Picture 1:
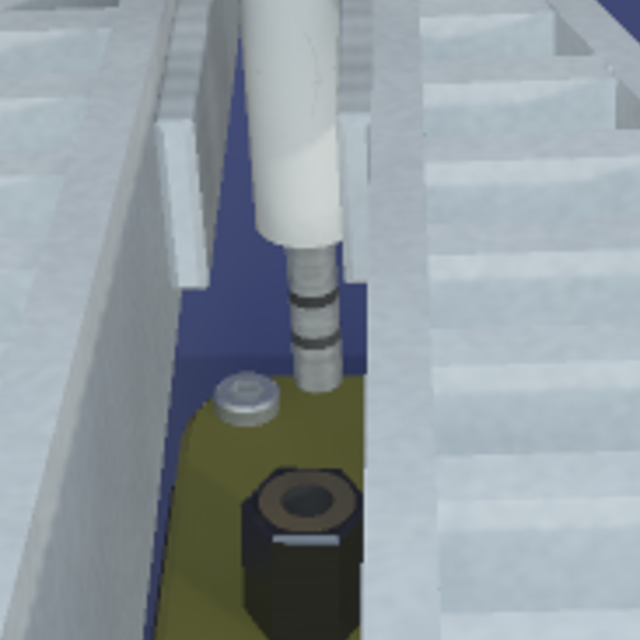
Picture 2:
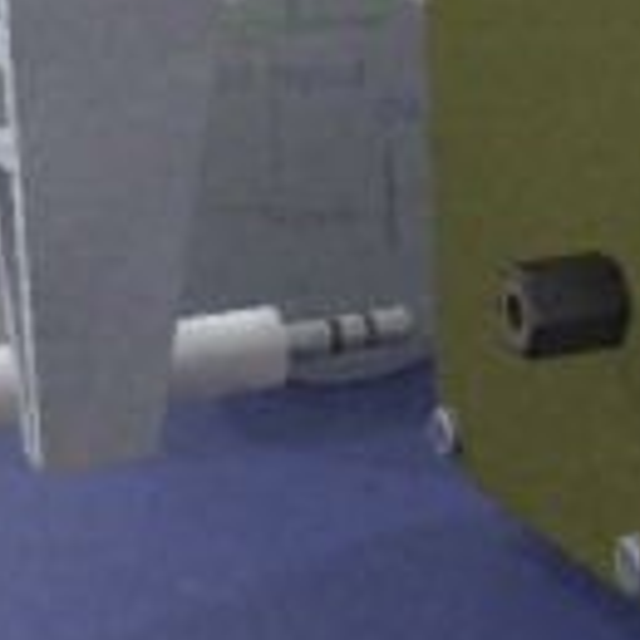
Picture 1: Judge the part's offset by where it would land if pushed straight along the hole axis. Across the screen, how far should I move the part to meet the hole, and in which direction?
1.0 mm to the left
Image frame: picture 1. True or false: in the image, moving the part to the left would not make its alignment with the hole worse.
True
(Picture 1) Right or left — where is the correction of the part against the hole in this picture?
Left
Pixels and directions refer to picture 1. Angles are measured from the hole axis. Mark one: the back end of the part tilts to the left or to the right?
left
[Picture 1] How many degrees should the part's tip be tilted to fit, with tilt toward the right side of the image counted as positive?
-3°
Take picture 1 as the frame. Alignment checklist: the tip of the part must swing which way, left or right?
left
